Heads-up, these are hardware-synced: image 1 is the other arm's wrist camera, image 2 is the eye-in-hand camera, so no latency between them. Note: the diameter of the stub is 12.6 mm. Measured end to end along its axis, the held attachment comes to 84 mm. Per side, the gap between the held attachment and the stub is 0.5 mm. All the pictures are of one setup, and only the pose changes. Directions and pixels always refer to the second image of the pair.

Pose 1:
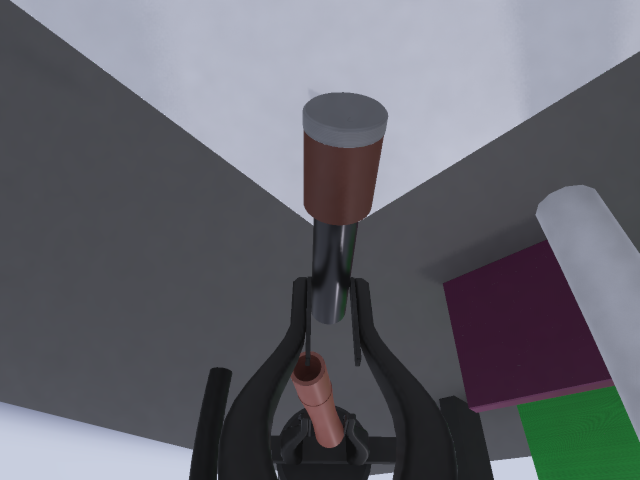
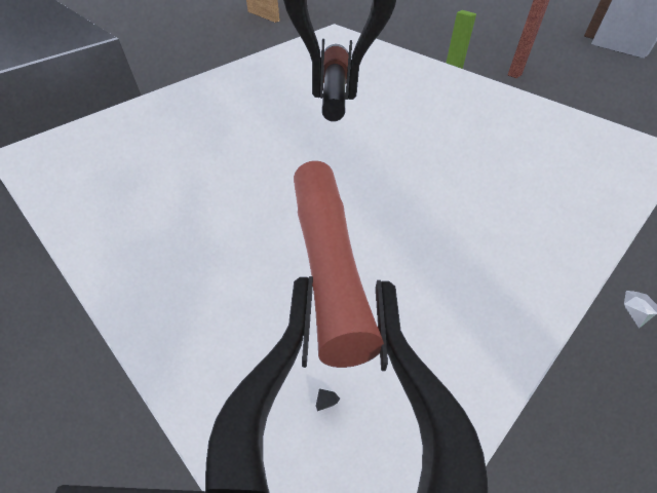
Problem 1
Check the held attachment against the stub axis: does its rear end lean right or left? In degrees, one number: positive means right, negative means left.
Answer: 10

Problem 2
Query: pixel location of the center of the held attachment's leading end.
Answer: (313, 178)

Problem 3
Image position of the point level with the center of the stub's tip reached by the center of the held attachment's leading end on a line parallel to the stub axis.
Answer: (319, 118)

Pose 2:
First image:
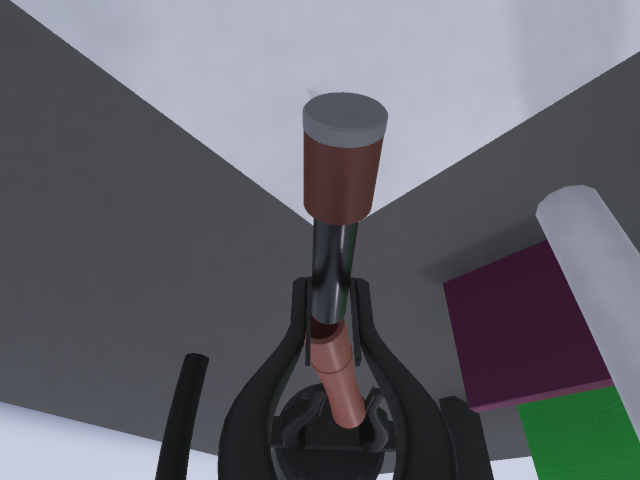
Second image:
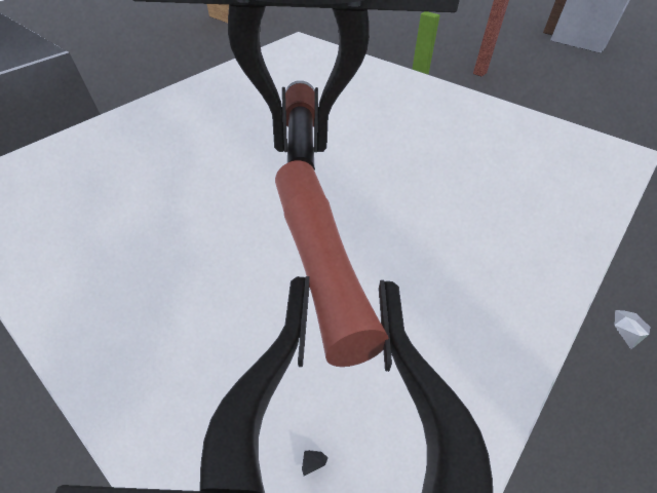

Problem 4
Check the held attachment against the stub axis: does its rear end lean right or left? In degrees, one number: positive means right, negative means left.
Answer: 12

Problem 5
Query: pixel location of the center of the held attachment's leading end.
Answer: (295, 178)

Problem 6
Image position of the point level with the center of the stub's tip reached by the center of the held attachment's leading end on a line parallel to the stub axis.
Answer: (295, 167)

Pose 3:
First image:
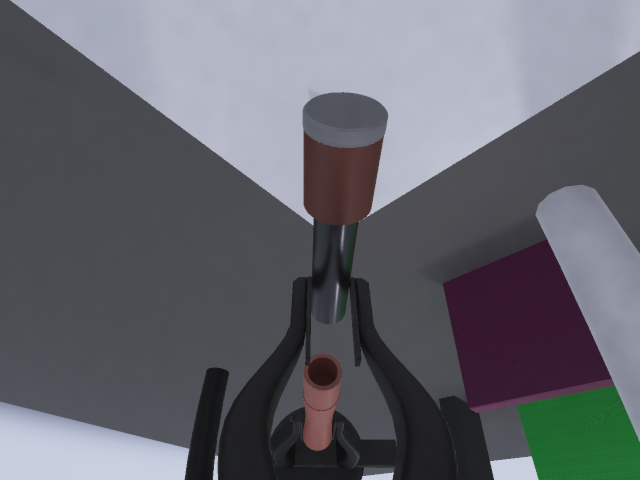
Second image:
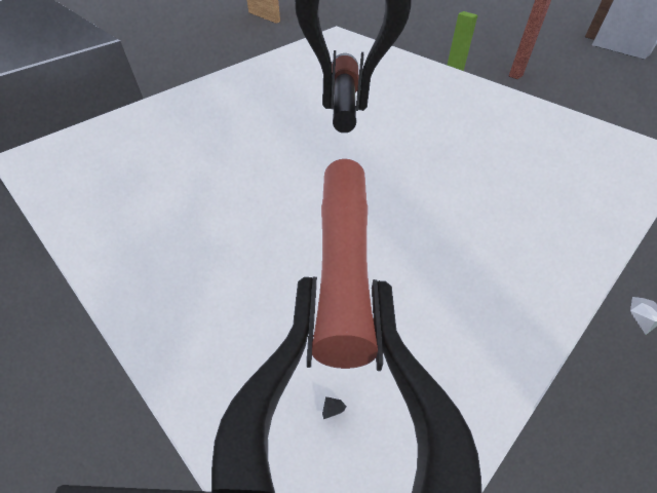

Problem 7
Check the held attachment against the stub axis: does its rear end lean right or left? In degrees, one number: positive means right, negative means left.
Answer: 0

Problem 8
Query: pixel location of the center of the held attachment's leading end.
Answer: (344, 176)

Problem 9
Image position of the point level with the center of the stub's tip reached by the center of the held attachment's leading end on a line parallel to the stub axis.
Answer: (344, 122)

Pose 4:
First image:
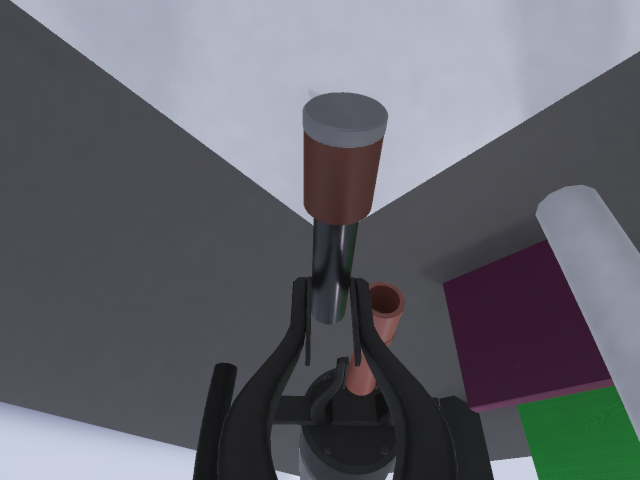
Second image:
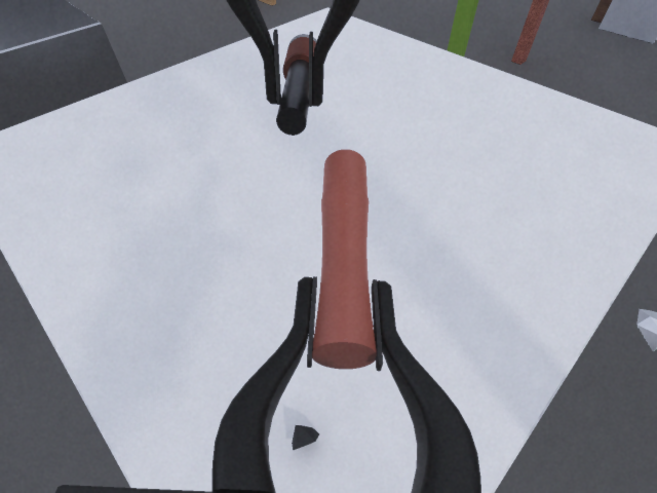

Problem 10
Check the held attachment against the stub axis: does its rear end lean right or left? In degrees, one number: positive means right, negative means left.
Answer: 0

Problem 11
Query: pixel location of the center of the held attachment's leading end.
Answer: (345, 166)

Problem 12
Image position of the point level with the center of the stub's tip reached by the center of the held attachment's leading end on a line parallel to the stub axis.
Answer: (345, 151)
